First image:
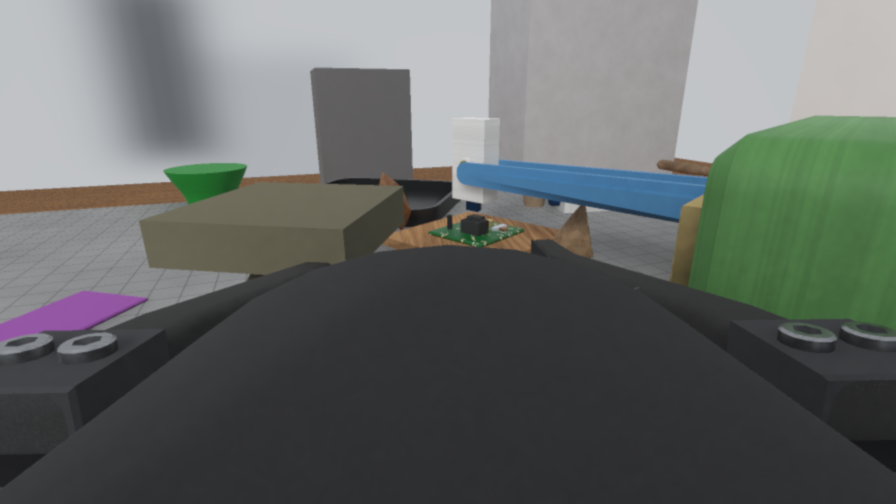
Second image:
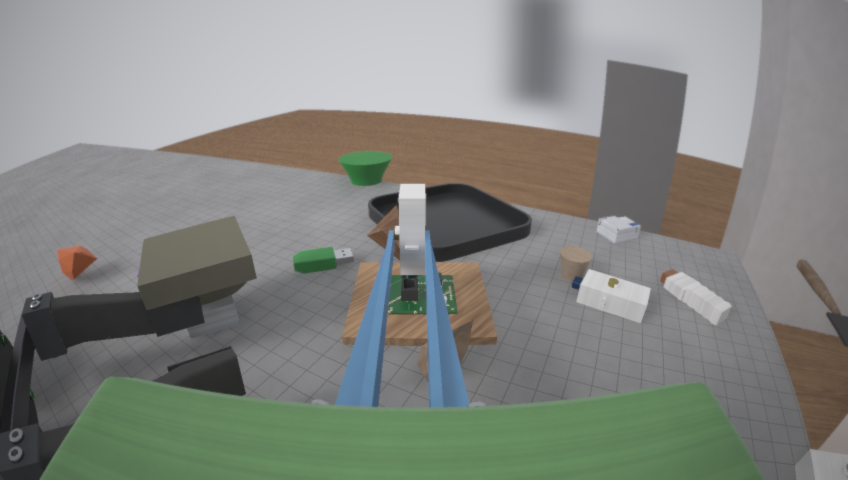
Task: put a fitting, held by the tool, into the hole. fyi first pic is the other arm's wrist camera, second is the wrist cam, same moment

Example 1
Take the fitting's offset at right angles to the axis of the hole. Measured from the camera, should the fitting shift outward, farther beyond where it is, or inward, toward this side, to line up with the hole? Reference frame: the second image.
Inward
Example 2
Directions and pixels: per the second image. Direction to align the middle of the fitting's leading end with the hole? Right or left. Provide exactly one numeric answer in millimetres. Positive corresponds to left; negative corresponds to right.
+2
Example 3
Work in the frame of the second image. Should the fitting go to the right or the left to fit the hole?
It should go to the left.
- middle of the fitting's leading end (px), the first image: (474,210)
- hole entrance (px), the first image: (474,219)
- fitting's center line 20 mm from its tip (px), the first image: (475,173)
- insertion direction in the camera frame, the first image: [0.00, 0.95, 0.32]
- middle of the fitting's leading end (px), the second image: (412,274)
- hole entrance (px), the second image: (409,283)
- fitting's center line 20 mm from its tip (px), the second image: (412,241)
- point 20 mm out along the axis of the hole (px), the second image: (409,250)
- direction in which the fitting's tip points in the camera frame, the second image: [0.00, 0.89, 0.45]
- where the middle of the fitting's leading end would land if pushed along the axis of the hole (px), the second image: (412,281)
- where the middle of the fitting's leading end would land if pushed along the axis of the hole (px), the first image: (474,218)
